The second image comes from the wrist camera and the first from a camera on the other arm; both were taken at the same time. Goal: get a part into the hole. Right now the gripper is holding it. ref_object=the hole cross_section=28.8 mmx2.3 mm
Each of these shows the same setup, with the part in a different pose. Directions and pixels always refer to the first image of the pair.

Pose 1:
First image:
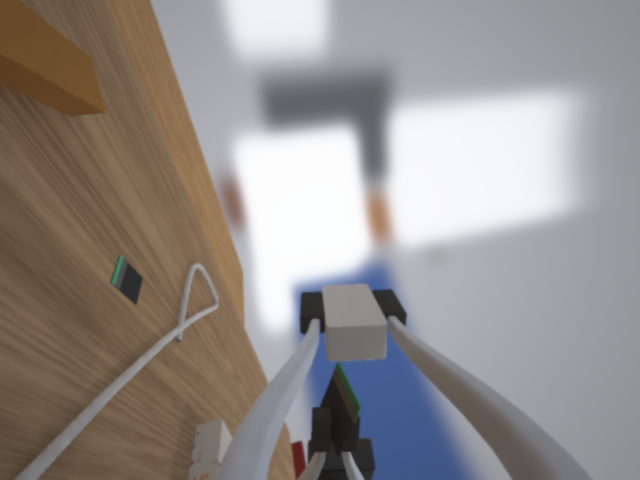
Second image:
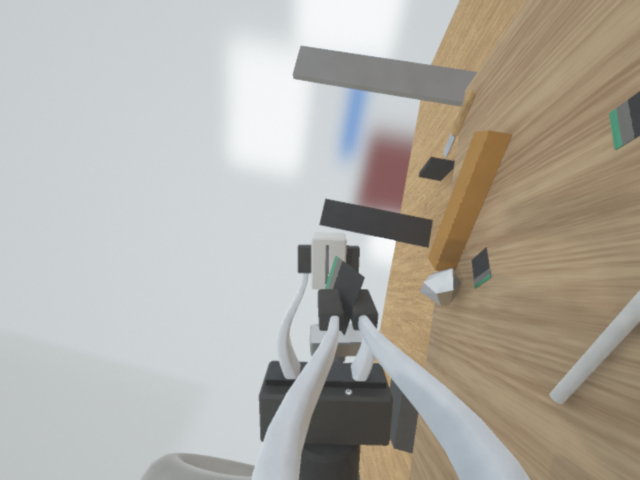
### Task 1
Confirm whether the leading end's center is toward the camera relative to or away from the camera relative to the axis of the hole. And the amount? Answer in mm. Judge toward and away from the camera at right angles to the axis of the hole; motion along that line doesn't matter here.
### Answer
Away, 5 mm
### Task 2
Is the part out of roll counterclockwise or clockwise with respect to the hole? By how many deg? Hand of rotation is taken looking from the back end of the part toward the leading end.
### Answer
Clockwise, 18°
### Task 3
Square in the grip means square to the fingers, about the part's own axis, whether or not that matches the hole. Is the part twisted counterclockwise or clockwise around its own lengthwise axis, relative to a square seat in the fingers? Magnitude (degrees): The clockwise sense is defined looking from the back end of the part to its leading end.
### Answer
Clockwise, 18°
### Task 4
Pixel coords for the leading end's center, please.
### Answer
[348, 382]
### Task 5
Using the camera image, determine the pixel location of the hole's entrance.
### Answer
[351, 333]
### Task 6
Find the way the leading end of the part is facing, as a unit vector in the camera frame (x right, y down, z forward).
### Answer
[0.29, -0.91, -0.30]

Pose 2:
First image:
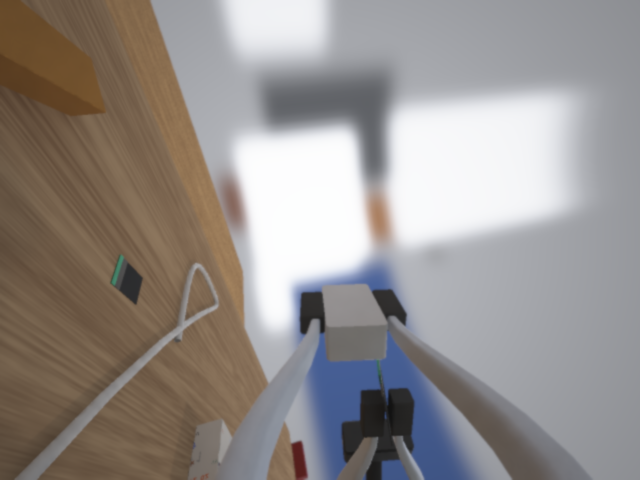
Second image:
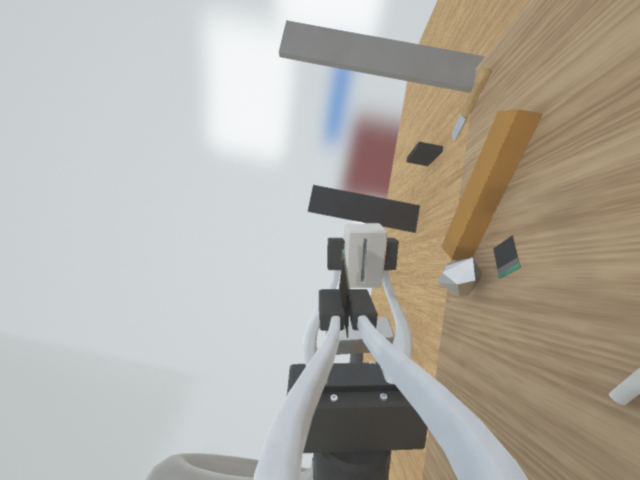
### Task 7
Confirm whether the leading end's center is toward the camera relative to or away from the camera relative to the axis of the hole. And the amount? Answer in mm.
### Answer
Away, 3 mm
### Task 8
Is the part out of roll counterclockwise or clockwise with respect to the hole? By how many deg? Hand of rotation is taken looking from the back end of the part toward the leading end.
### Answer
Counterclockwise, 10°
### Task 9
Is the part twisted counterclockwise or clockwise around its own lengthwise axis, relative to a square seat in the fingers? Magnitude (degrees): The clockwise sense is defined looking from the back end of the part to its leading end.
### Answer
Counterclockwise, 11°
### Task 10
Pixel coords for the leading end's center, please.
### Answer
[377, 355]
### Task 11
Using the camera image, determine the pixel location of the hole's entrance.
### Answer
[351, 333]
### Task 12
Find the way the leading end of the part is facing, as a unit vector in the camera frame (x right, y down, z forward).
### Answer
[-0.19, -0.97, -0.12]

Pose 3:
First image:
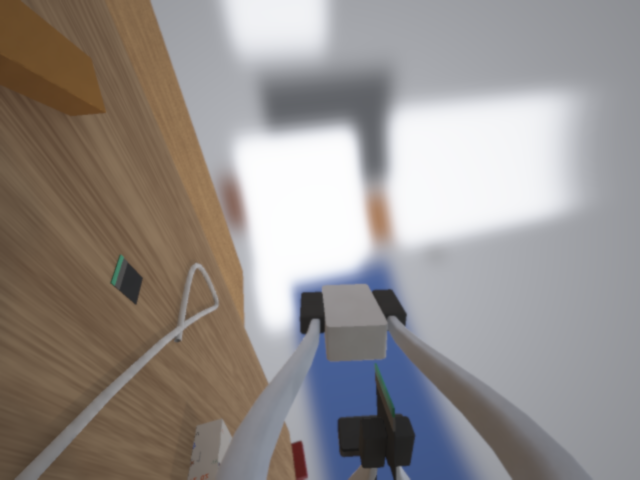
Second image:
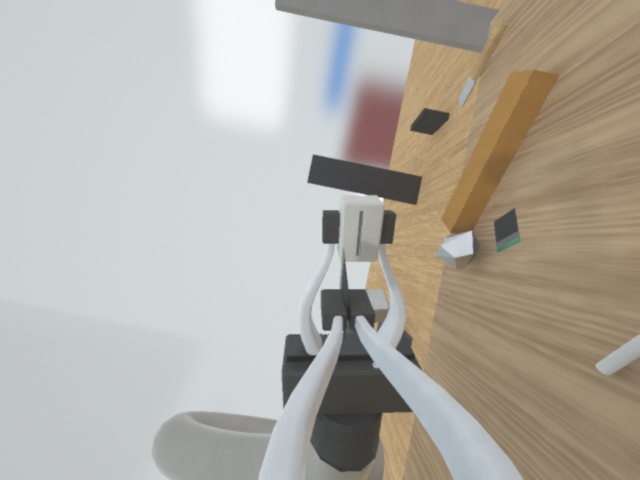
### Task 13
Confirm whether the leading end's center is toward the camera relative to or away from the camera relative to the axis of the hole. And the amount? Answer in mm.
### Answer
Toward, 10 mm
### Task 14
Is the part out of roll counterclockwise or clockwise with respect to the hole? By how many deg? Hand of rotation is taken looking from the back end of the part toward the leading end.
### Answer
0°
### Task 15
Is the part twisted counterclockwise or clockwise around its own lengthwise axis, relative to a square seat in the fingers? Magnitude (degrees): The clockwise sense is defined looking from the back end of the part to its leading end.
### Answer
0°
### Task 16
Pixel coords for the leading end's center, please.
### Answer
[383, 382]
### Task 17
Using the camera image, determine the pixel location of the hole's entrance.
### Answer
[351, 333]
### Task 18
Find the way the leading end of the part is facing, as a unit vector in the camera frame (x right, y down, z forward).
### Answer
[-0.07, -0.99, -0.14]

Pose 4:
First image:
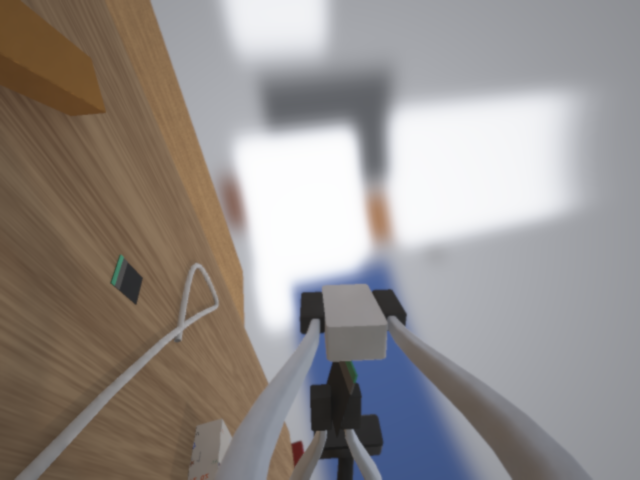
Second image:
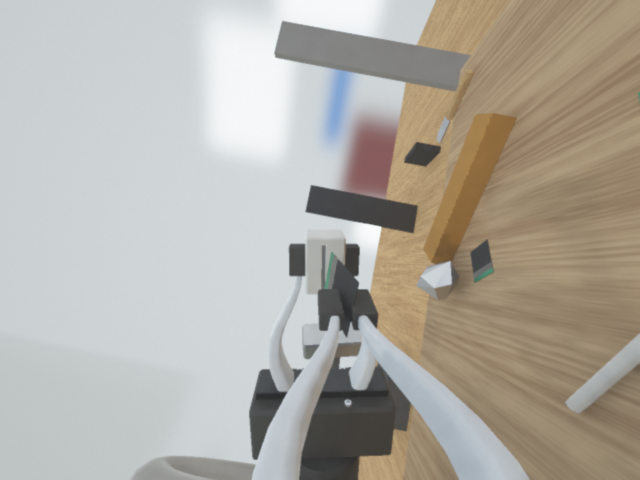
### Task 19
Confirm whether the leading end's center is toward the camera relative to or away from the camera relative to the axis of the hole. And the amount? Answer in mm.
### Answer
Away, 1 mm
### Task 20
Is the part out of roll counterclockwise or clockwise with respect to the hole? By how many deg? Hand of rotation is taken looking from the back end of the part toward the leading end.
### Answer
Clockwise, 8°
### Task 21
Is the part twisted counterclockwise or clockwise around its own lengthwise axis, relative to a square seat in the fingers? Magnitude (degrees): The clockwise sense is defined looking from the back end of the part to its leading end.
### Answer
Clockwise, 9°
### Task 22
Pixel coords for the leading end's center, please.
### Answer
[347, 353]
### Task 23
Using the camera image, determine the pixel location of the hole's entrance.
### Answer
[351, 333]
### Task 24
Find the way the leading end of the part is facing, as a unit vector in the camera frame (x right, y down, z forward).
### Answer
[0.23, -0.95, -0.23]
